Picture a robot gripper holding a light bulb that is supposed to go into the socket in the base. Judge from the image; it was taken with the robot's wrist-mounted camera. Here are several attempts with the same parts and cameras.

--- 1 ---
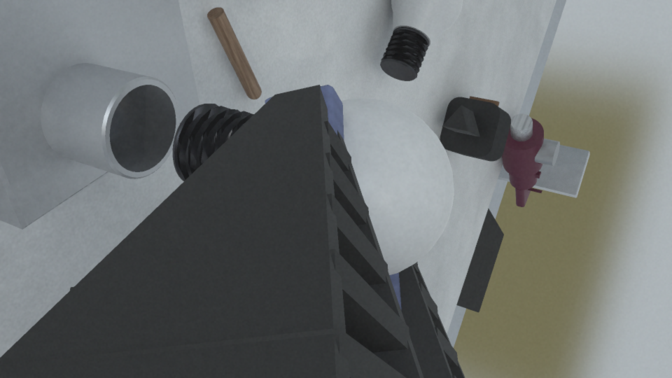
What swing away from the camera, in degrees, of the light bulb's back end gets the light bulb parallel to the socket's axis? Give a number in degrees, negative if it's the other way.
0

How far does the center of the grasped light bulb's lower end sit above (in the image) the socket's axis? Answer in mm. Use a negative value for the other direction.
0.0

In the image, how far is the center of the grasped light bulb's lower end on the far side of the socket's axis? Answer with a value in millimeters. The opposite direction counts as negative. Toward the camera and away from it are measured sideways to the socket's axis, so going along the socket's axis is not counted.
0.0

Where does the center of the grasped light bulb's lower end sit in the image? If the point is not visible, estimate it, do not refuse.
[200, 144]

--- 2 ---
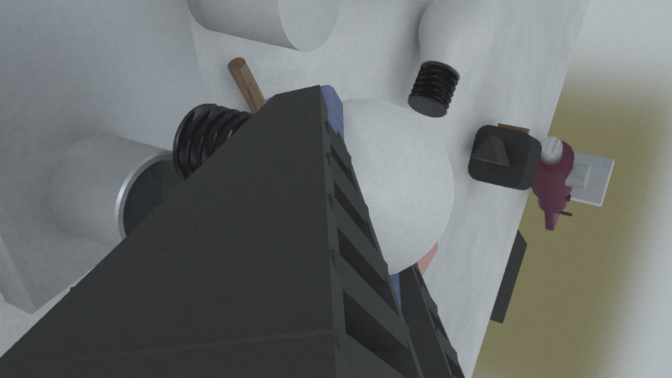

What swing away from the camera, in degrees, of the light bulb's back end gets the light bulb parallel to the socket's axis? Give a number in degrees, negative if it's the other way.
-2

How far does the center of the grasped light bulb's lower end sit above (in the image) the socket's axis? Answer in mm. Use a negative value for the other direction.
11.3

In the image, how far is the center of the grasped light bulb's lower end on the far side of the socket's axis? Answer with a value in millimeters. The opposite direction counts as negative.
3.5

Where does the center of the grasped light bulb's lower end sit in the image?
[200, 144]

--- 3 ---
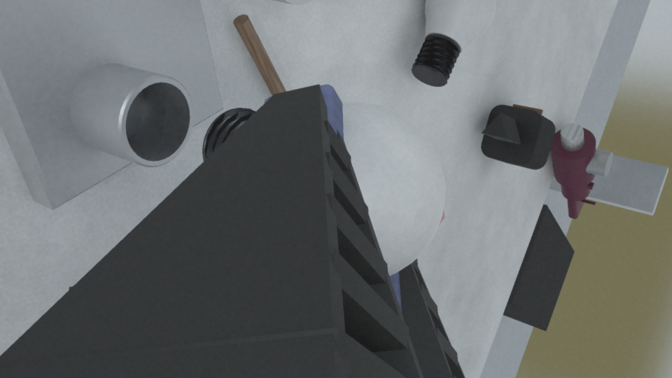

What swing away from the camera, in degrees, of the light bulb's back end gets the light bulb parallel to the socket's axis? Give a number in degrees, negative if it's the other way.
11

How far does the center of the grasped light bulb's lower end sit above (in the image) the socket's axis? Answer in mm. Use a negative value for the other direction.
-0.1

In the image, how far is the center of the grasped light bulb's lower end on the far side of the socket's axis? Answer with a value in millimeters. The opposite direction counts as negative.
0.5

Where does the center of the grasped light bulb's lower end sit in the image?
[234, 145]
